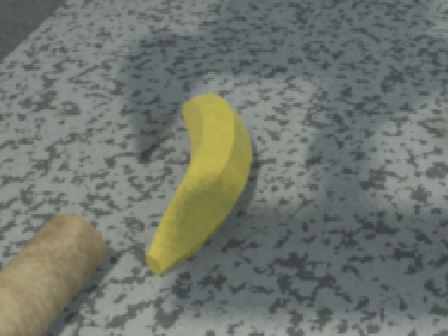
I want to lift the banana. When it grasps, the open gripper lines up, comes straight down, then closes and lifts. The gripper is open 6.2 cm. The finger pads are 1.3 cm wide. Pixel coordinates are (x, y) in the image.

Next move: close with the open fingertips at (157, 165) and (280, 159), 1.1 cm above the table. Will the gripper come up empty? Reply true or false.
false
